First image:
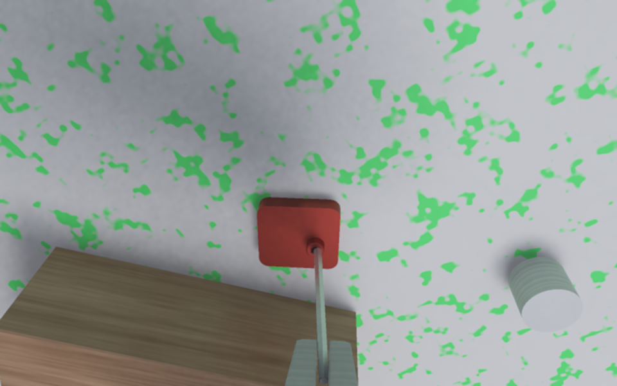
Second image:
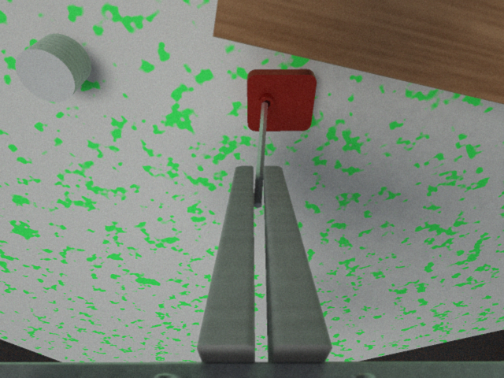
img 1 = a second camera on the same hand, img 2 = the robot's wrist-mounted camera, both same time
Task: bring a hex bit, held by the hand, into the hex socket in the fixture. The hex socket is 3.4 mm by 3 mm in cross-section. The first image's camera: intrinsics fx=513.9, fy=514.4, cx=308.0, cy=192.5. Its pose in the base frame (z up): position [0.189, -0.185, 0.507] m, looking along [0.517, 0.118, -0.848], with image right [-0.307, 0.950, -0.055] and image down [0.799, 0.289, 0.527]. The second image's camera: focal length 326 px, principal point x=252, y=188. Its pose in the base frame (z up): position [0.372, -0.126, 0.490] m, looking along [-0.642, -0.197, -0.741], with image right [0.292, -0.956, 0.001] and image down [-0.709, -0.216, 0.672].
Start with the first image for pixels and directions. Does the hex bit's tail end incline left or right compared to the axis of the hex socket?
right
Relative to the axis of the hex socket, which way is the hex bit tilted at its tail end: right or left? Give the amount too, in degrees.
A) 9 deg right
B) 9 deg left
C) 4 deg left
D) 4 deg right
D
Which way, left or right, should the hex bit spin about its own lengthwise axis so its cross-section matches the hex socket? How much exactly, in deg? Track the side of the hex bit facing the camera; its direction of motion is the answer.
Hard to tell from this view: somewhere between 31 deg left and 5 deg right. A closer look or another angle would help.
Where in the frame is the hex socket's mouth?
x=315, y=250
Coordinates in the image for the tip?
x=317, y=250
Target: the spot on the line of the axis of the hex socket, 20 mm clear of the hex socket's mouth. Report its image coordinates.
x=312, y=286
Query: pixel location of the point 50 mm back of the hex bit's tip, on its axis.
x=322, y=350
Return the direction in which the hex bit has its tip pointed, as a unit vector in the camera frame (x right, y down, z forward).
[-0.01, -0.48, 0.88]
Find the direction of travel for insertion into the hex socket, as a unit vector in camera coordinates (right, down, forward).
[0.06, -0.53, 0.85]
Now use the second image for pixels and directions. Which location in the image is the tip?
x=264, y=104
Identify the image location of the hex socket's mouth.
x=266, y=103
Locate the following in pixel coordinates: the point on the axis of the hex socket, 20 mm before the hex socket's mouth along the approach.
x=268, y=127
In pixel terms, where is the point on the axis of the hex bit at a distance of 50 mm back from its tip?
x=259, y=181
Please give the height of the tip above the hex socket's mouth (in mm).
0.3 mm
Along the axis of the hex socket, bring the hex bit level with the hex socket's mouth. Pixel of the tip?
x=264, y=104
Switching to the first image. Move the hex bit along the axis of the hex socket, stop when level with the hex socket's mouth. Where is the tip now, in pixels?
x=317, y=250
